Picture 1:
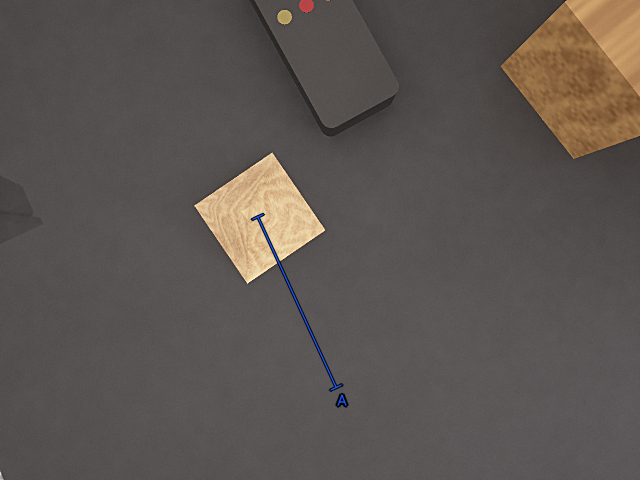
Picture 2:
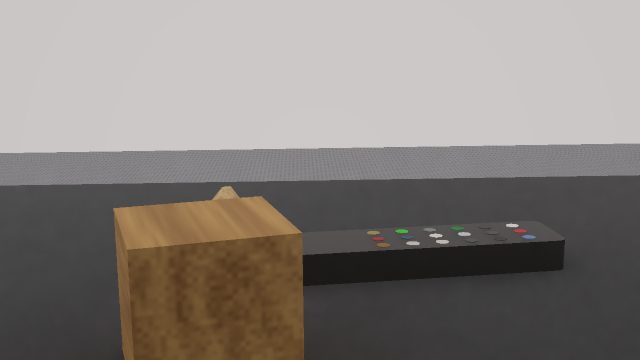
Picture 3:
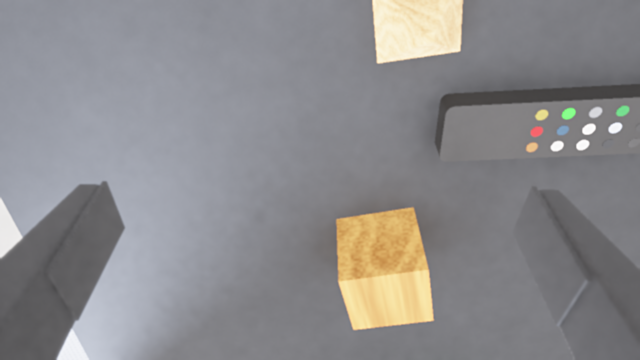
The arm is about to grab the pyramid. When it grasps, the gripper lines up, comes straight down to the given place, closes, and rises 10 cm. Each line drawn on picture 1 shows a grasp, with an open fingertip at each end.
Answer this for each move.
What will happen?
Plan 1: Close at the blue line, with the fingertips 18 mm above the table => A finger hits the pyramid on the way in.
